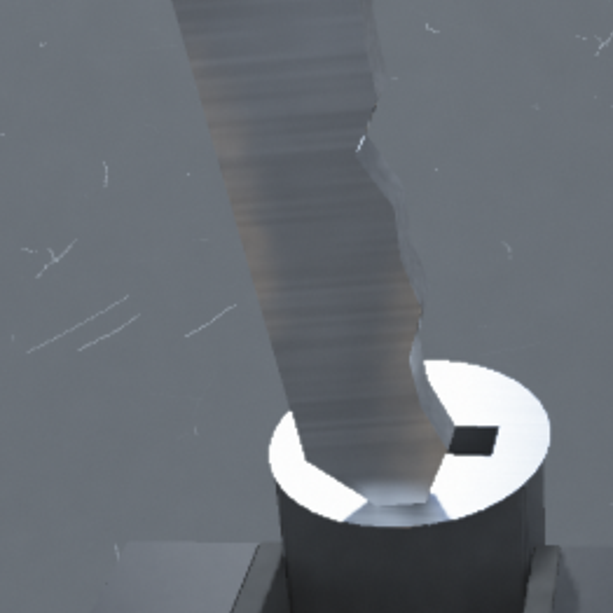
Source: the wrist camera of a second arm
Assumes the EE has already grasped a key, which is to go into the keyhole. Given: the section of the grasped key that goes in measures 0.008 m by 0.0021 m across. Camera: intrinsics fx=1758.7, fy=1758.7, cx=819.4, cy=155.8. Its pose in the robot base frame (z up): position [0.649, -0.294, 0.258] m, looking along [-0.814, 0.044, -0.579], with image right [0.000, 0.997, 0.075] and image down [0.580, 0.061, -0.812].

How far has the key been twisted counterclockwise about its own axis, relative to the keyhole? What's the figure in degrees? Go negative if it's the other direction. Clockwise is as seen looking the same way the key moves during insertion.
-0.5
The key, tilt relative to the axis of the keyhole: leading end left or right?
right
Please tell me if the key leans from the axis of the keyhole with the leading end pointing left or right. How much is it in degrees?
8.2° right
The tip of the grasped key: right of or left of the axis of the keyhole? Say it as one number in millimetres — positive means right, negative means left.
-1
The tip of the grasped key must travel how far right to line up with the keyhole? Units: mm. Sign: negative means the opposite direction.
+1
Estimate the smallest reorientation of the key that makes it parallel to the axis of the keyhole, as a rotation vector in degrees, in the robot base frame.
[-8, -1, -1]
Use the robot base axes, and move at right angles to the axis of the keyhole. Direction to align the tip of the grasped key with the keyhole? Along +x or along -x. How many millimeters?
5 mm -x
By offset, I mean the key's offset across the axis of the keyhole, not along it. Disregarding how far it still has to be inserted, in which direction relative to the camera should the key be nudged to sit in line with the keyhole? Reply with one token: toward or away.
away
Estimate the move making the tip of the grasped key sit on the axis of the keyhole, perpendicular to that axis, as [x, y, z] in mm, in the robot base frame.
[-4.6, -0.6, -0.6]
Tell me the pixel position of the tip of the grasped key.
x=405, y=490
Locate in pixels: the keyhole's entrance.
x=412, y=438
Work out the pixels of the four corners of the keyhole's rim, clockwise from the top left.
x=334, y=420, x=500, y=426, x=492, y=457, x=321, y=451
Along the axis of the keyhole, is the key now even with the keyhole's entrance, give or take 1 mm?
yes
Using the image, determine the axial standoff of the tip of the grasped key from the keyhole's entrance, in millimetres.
0
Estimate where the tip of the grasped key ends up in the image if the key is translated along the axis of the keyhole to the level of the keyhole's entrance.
x=405, y=496
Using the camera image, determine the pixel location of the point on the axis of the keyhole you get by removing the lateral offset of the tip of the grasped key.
x=411, y=433
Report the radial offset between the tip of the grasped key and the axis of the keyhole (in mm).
5
